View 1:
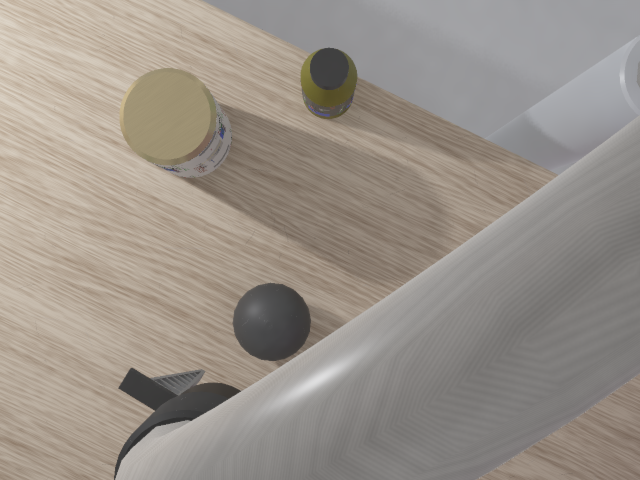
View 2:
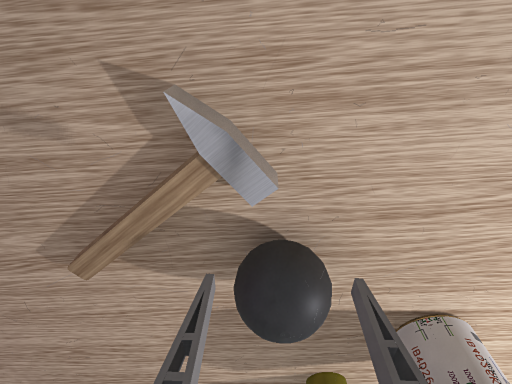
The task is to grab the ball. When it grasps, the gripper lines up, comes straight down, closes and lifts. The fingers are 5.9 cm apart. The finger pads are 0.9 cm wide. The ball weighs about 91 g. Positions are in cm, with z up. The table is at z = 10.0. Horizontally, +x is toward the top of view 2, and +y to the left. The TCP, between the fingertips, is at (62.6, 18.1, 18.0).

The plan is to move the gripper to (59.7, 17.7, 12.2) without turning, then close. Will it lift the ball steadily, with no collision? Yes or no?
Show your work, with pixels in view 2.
Open fingertips: (237, 243) and (326, 246)
Their height above the table: 2.2 cm
Way in: clear.
The fingers overlap it by 3.1 cm from their tips.
They only catch its edge, so the first finger pushes it aside.
Answer: No

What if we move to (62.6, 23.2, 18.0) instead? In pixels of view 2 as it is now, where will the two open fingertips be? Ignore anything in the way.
(98, 278) and (233, 282)

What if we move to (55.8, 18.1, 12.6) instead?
(233, 286) and (315, 289)
